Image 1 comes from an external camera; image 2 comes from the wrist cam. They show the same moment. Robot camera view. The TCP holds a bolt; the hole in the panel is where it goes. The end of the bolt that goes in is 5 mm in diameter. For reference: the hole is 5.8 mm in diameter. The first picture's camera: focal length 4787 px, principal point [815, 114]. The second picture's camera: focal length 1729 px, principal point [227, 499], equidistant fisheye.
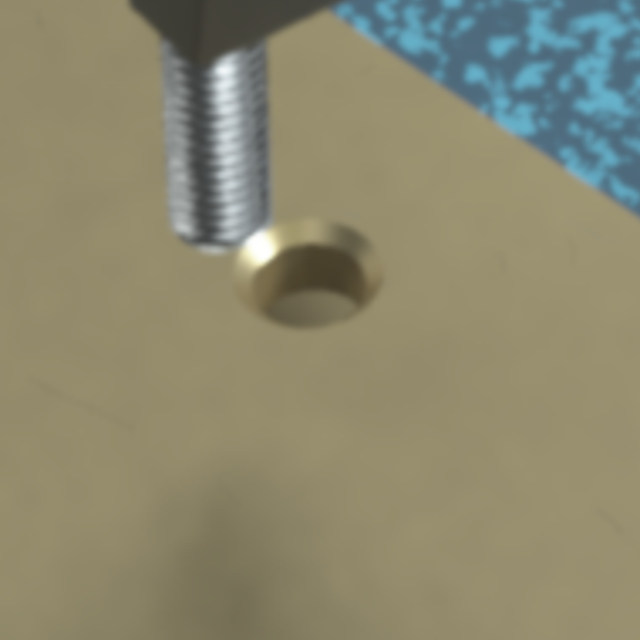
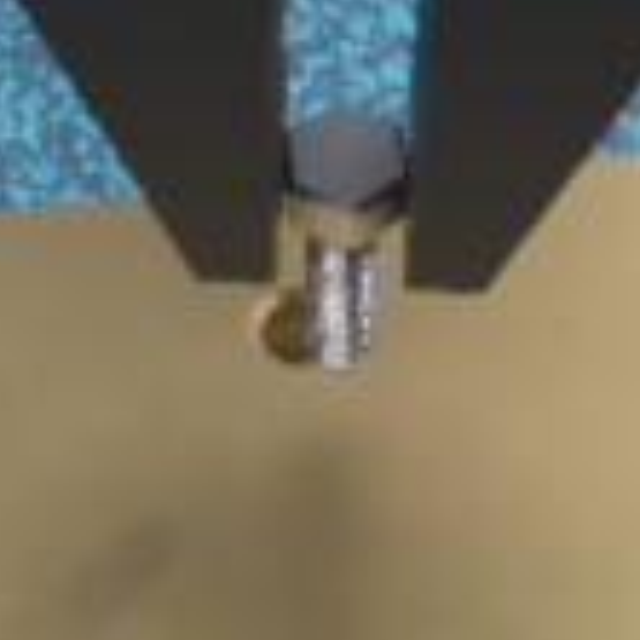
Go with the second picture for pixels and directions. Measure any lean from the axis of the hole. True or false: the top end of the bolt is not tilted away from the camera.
False

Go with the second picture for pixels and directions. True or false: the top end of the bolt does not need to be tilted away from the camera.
True

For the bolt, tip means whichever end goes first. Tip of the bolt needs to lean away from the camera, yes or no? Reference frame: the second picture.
Yes

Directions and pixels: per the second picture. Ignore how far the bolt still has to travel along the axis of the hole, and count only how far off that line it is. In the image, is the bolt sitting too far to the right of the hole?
Yes

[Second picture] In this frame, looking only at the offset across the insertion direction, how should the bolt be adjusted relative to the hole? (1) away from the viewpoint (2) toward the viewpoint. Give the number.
1
